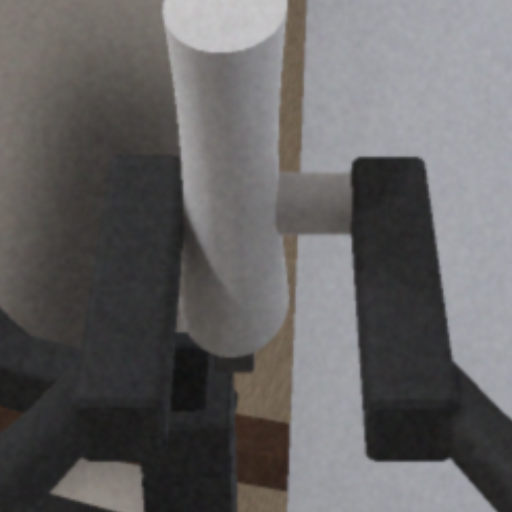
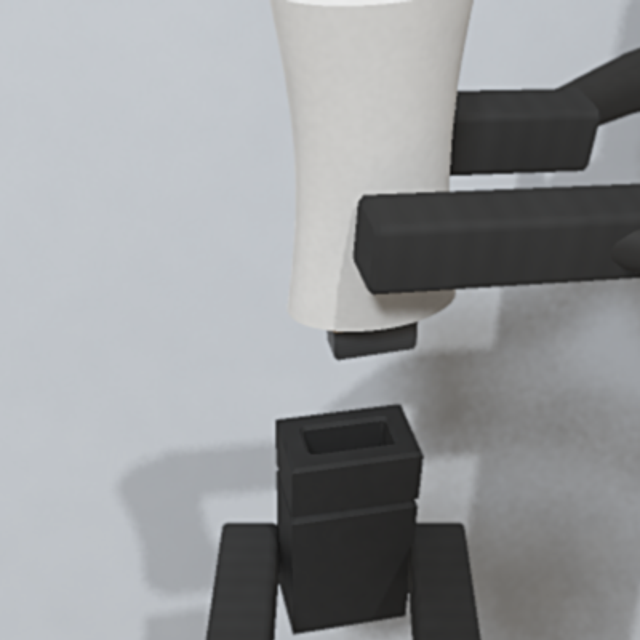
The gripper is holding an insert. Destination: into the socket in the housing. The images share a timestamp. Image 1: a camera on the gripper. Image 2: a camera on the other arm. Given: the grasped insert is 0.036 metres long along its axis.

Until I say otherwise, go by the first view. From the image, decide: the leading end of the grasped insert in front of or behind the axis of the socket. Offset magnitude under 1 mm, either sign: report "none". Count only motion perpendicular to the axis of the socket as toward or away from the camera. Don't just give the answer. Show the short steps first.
The first view: tip at (236, 344), socket at (187, 375)
The second view: tip at (371, 344), socket at (348, 434)
Let g be the gap along the axis, d the offset away from the first view's camera, and s the offset to the right in the first view
s ≈ 5.1 mm
In the first view it looks 2.8 mm out along the axis: 0.73 g + 0.68 d - 0.02 s = 2.8
In the second view it looks 2.1 mm across the axis (right is positive): -0.95 d - 0.33 s = 2.1
Solving: g = 7.7 mm, d = -4.0 mm
Final answer: in front

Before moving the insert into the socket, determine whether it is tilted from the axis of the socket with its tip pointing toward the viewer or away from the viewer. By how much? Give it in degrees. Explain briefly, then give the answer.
Tip at (236, 344)
30 mm back along its center line: (227, 71)
If it were straight, that would be at (230, 79)
The difference has a component of 9.0 px away from the viewer
At about 6.0 px/mm, that's 9.0 / 6.0 = 1.5 mm
Its back end leans asin(1.5 / 30) = 3° that way, so its tip points toward the viewer
Final answer: toward, 3 degrees

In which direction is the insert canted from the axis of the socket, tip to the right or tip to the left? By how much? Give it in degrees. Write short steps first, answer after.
Tip at (236, 344)
30 mm back along its center line: (227, 71)
If it were straight, that would be at (230, 79)
The difference has a component of 2.0 px to the left
At about 11.64 px/mm, that's 2.0 / 11.64 = 0.2 mm
Its back end leans asin(0.2 / 30) = 0° that way
Final answer: 0 degrees

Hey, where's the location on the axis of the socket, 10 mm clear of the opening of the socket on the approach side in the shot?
(183, 301)

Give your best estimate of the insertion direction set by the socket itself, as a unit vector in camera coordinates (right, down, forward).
[-0.01, 0.81, 0.59]

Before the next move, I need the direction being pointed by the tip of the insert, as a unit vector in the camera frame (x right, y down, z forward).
[0.00, 0.84, 0.55]

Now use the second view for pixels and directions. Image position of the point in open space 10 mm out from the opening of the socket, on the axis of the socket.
(351, 358)

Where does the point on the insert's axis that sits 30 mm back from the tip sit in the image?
(373, 58)

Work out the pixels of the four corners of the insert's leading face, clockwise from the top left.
(328, 340), (406, 329), (415, 349), (336, 361)

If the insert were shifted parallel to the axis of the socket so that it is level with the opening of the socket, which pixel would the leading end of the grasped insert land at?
(368, 401)

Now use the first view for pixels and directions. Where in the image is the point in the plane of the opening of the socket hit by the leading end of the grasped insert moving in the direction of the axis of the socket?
(237, 400)
